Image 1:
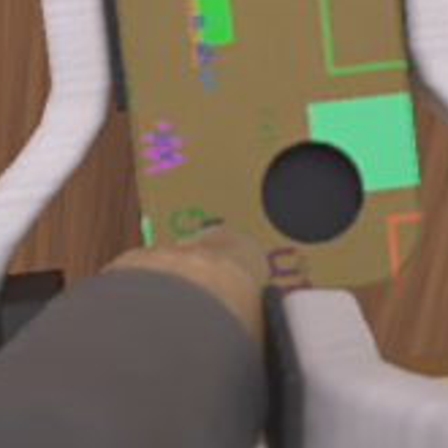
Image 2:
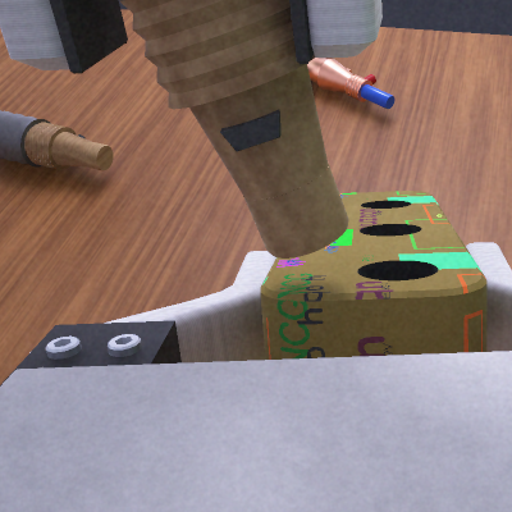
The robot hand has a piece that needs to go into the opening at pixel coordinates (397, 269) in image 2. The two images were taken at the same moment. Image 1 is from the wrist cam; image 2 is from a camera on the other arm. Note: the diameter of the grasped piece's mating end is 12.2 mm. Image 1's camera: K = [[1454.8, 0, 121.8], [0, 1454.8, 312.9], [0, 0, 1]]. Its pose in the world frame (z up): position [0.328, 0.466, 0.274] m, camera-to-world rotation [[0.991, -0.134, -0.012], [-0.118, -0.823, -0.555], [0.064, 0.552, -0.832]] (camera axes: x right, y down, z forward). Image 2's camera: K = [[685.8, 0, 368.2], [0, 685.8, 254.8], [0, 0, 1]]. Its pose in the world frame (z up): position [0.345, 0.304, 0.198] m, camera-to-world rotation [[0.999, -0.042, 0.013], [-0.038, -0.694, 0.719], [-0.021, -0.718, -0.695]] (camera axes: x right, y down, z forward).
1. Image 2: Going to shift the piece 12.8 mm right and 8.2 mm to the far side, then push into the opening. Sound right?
No. Tilt the piece's rear end 16° right and 13° to the far side, pivoting on its tip. Then make that move, and guide it straight in.
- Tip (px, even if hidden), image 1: [219, 277]
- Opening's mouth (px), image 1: [312, 192]
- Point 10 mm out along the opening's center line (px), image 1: [323, 189]
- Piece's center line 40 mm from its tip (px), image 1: [135, 399]
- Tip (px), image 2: [308, 236]
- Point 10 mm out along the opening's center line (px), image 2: [395, 205]
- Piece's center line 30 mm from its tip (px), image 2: [223, 22]
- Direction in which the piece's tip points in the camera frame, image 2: [0.31, 0.85, 0.43]
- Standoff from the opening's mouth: 7.5 mm
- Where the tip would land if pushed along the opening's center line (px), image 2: [311, 288]
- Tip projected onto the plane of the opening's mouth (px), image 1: [215, 275]
